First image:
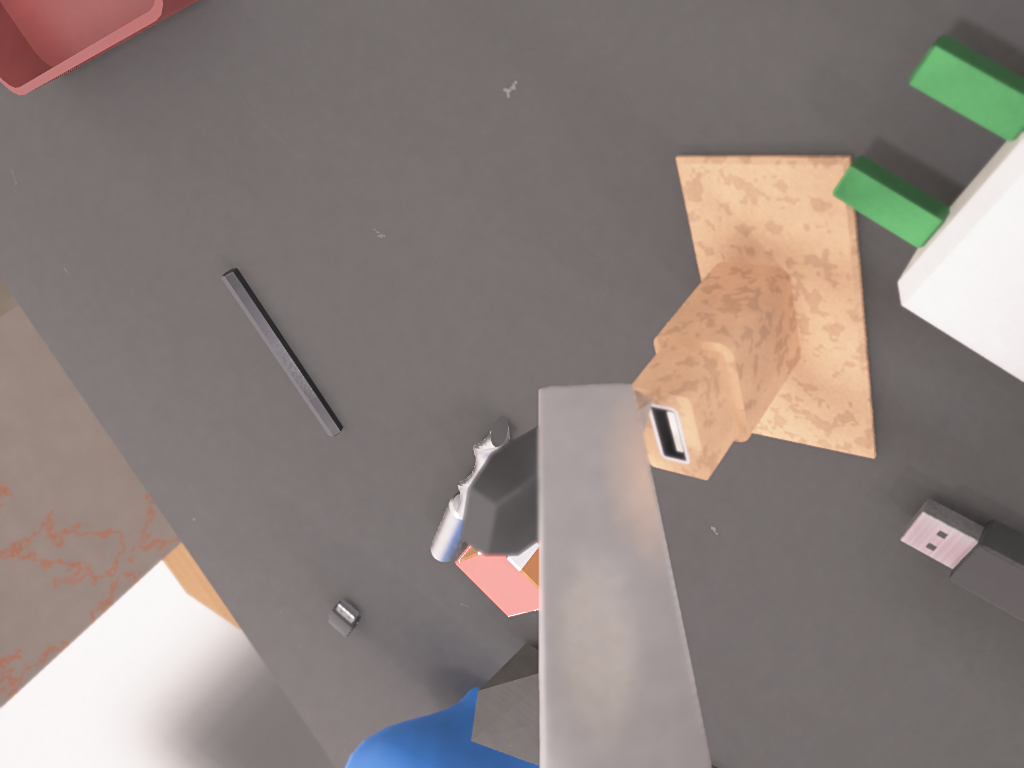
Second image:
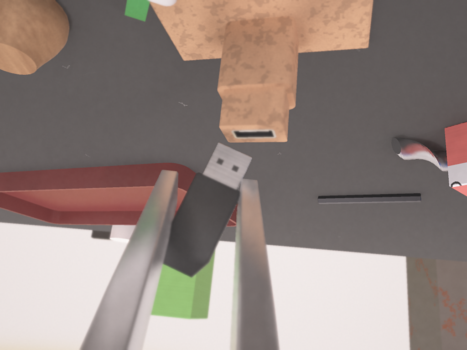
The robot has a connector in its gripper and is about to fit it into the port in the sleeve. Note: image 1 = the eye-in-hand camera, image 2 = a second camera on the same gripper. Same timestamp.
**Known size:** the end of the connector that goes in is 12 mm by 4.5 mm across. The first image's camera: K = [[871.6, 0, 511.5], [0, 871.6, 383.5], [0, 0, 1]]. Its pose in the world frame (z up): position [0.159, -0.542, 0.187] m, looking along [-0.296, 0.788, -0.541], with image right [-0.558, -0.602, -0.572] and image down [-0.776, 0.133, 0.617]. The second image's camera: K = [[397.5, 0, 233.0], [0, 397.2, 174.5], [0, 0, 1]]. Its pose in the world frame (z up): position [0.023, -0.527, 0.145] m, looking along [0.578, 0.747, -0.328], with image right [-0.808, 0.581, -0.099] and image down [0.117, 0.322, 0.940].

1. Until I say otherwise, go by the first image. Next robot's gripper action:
Swing the connector's back end 12 degrees right and 16 degrees away from the camera, pivoting on its leading end. Twist it 18 degrees counterclockwise, as seen from its back end. Shift the connector 6 mm right and 3 mm away from the camera. Then guide it straight in.
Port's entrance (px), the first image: [669, 434]
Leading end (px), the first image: [635, 421]
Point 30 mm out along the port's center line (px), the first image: [581, 553]
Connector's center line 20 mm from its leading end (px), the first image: [567, 465]
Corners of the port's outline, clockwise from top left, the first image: [650, 405], [674, 410], [687, 461], [664, 455]
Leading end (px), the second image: [235, 151]
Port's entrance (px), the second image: [253, 134]
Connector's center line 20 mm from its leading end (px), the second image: [208, 206]
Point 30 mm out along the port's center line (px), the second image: [245, 226]
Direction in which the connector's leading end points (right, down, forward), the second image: [0.42, -0.88, 0.21]
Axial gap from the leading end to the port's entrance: 5 mm
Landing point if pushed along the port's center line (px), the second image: [236, 137]
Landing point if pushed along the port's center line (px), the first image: [648, 404]
